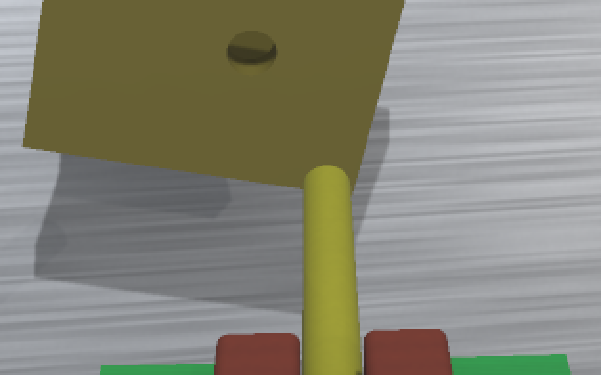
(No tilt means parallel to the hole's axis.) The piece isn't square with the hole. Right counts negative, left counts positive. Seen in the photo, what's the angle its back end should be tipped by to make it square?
-4°

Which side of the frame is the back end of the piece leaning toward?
Left

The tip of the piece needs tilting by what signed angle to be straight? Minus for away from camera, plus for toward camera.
+4°

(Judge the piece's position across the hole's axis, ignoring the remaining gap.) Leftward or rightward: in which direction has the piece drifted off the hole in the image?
Rightward

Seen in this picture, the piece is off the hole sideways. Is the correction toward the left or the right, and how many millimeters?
Toward the left, 5.8 mm

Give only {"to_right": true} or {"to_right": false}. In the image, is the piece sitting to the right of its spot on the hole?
{"to_right": true}

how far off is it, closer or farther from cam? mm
farther, 5.7 mm
